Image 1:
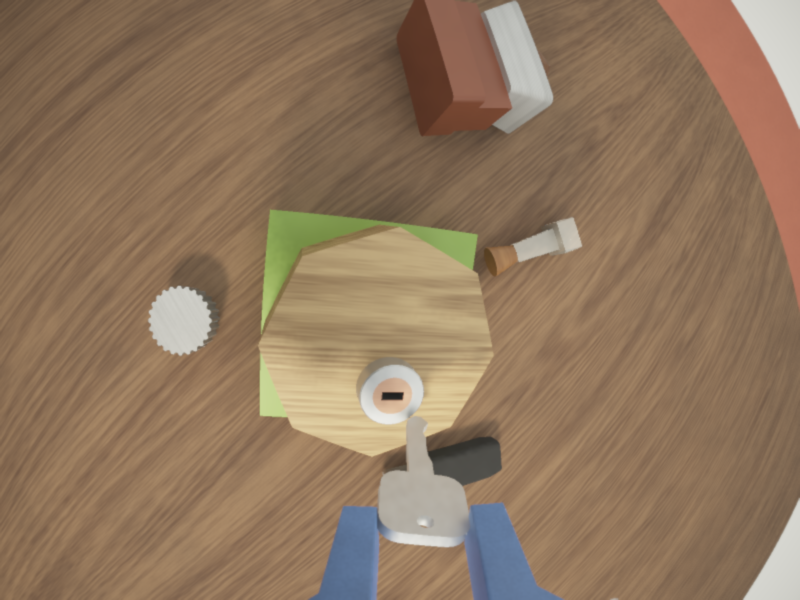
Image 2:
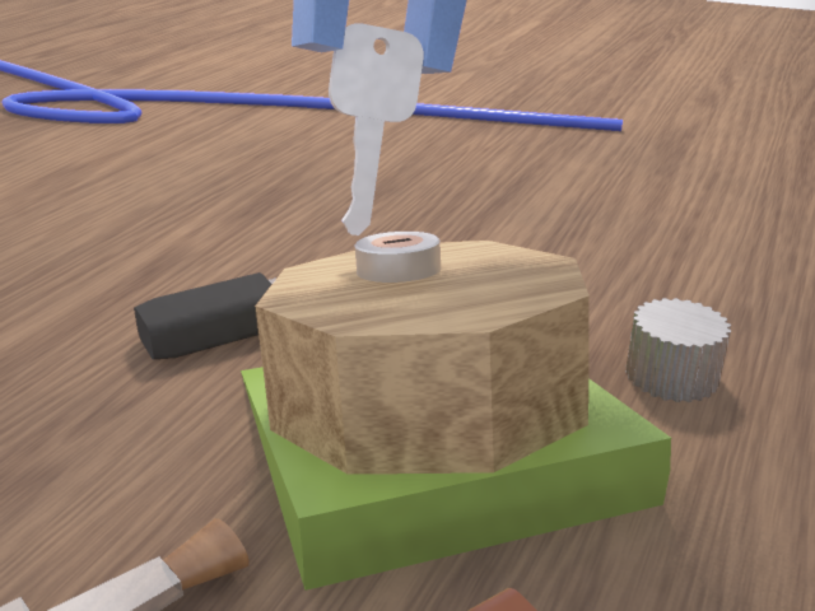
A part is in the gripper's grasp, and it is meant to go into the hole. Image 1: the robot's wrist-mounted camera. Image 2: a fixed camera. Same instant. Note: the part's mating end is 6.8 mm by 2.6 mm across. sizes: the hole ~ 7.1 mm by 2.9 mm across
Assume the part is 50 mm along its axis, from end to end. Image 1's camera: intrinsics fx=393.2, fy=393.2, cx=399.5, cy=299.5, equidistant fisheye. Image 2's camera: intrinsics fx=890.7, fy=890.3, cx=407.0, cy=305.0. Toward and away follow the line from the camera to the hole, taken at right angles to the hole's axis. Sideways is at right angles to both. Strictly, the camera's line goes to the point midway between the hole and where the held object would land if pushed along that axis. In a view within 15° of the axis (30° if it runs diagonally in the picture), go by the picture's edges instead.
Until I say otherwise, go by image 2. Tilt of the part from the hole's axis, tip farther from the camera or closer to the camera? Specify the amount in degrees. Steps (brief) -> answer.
If it were straight, the part would be seen about 77° from end-on
It's seen about 86° from end-on
Its tail end leans 86 - 77 = 9° farther from the camera, so its tip points closer to the camera
=> Closer, 9°
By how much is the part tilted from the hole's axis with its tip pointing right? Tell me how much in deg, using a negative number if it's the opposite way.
-12
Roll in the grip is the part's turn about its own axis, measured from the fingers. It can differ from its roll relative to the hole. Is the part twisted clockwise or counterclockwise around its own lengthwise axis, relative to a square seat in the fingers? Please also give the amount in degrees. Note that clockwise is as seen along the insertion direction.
Clockwise, 11°
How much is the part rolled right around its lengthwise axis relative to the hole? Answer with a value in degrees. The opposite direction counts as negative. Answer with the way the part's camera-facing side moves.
-3
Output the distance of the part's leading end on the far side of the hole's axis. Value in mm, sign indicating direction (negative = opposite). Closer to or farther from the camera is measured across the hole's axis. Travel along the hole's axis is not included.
5.3
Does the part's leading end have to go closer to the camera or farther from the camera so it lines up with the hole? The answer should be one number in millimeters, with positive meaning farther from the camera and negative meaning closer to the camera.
-5.3
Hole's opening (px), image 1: (392, 396)
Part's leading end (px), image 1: (416, 419)
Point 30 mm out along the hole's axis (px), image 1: (421, 447)
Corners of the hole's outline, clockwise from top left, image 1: (382, 391), (404, 392), (402, 400), (381, 400)
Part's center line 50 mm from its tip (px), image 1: (424, 540)
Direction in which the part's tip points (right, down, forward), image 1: [0.00, -0.28, 0.96]
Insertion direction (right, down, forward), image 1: [-0.25, -0.21, 0.94]
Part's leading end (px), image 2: (354, 234)
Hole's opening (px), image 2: (397, 241)
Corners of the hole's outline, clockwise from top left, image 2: (381, 241), (409, 238), (412, 240), (384, 244)
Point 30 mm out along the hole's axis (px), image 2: (389, 116)
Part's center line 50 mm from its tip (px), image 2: (382, 28)
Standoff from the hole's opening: 1.2 mm
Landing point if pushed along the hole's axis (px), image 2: (354, 239)
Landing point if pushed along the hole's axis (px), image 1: (415, 417)
